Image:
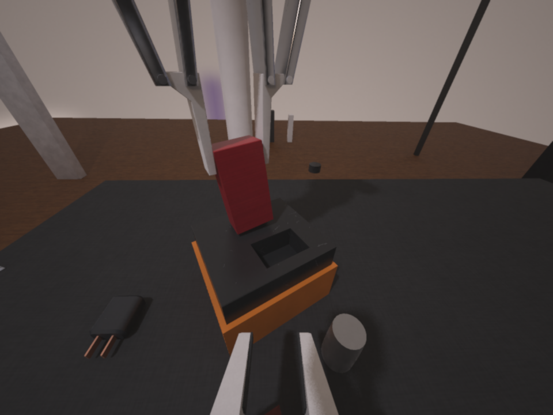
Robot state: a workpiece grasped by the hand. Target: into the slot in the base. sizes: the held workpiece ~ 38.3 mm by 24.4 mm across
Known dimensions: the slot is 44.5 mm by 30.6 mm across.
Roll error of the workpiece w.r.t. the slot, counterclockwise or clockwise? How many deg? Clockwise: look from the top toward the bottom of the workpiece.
Clockwise, 2 deg

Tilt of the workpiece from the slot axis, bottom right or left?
Right

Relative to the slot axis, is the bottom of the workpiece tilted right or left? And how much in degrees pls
Right, 7 deg

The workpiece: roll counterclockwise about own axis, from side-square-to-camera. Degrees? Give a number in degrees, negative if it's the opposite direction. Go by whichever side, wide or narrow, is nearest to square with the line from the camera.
16

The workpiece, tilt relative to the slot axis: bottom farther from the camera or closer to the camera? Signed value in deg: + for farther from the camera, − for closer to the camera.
-2

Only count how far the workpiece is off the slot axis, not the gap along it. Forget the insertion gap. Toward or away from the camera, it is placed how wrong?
Too far away from the camera

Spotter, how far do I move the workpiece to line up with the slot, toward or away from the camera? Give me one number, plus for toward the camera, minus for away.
+31.3 mm

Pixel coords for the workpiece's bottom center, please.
(251, 220)

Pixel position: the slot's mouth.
(279, 245)

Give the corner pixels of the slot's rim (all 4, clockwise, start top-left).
(250, 244), (290, 228), (309, 247), (266, 268)

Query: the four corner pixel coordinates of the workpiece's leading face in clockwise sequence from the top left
(230, 222), (262, 209), (272, 219), (238, 234)

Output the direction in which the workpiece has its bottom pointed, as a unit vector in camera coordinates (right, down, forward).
[0.11, 0.83, 0.55]

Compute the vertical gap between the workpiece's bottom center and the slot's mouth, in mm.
4.8 mm

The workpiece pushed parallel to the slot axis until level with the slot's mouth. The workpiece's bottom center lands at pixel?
(251, 224)

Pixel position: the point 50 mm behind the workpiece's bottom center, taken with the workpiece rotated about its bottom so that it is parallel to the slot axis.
(248, 175)

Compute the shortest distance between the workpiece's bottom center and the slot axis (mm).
41.3 mm
